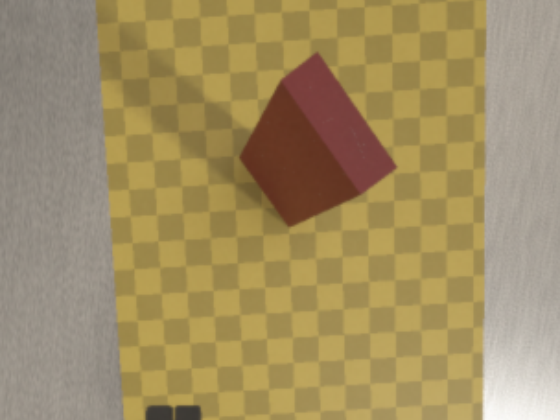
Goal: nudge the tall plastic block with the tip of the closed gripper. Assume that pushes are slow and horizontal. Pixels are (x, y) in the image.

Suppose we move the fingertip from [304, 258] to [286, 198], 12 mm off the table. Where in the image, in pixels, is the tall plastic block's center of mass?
[299, 161]

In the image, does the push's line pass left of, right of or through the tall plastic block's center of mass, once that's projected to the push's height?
Through it

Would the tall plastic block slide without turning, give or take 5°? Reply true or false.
true
